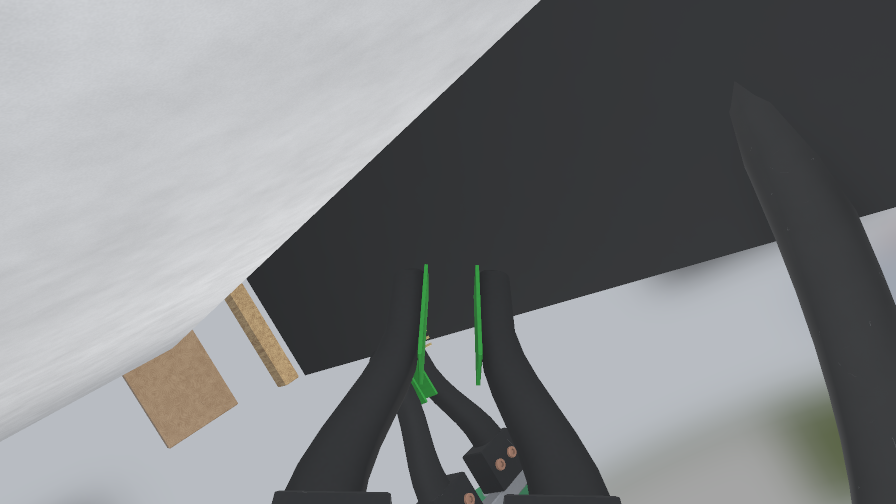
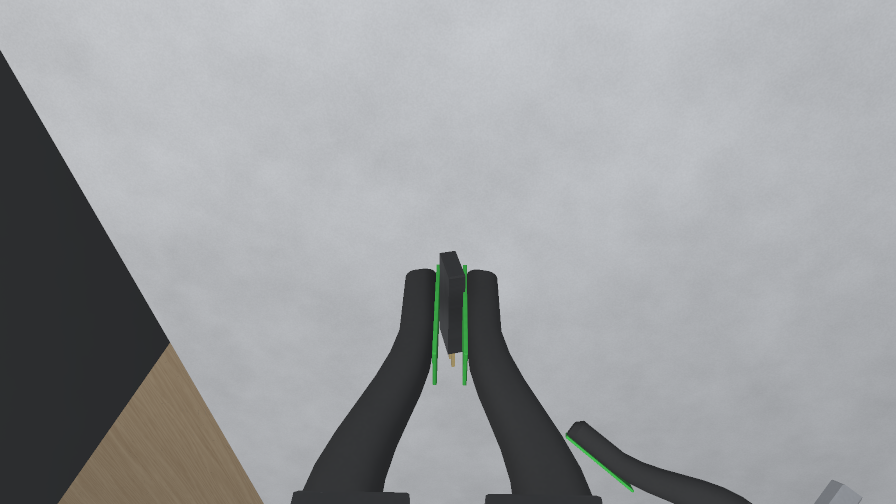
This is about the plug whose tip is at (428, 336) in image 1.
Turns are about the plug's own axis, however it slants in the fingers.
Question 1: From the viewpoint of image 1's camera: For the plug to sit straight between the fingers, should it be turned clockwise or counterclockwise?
Counterclockwise
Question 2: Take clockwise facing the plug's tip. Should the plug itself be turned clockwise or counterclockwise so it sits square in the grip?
Counterclockwise
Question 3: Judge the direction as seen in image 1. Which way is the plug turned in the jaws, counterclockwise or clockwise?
Clockwise
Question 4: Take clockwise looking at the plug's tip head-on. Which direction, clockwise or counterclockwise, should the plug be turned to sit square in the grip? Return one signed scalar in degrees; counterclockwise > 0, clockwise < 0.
14
